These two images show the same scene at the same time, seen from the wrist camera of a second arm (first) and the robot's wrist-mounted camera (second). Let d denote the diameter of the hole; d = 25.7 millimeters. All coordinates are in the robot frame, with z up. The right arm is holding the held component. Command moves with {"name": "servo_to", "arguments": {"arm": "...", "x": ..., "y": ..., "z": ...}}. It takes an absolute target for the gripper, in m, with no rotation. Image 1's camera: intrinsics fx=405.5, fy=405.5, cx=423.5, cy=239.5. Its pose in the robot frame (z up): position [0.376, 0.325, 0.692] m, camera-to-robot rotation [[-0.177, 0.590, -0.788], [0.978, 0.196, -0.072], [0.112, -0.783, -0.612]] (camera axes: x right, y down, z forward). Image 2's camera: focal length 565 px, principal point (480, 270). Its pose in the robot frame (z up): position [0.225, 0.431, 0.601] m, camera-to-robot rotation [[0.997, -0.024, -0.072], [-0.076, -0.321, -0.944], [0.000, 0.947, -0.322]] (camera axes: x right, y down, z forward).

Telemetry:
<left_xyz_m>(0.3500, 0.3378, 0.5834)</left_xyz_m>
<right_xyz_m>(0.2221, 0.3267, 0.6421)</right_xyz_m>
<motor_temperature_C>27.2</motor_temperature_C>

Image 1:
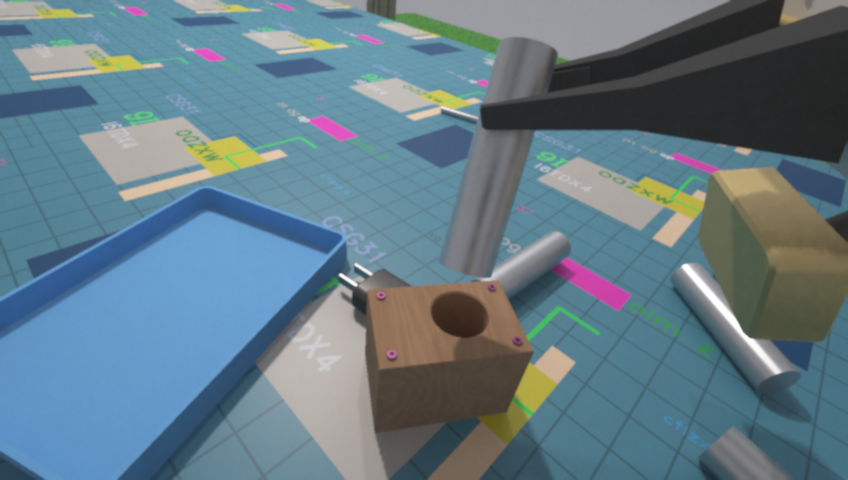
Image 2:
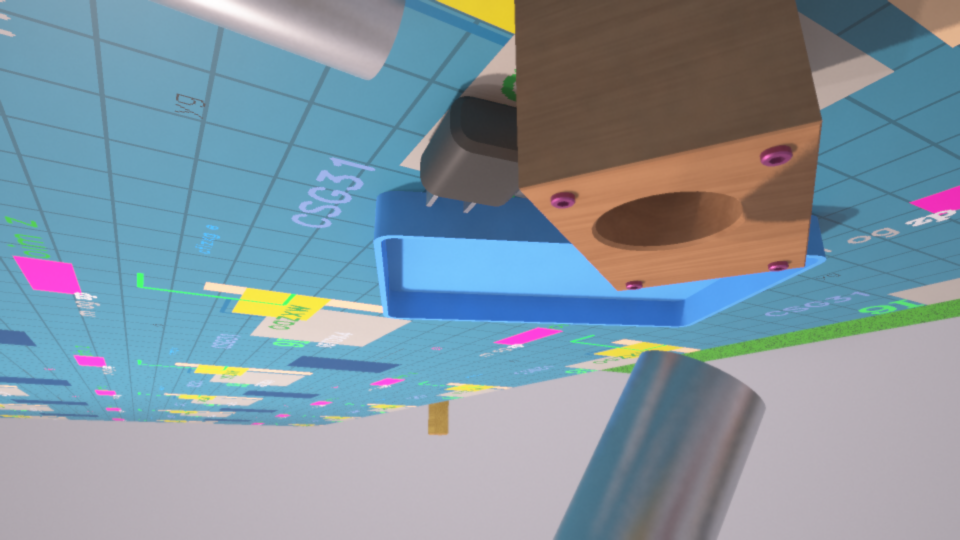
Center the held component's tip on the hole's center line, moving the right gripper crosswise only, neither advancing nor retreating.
{"name": "servo_to", "arguments": {"arm": "right", "x": 0.2191, "y": 0.3294, "z": 0.6421}}
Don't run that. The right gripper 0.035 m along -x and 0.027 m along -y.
{"name": "servo_to", "arguments": {"arm": "right", "x": 0.1871, "y": 0.2997, "z": 0.6421}}
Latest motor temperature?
27.2 C
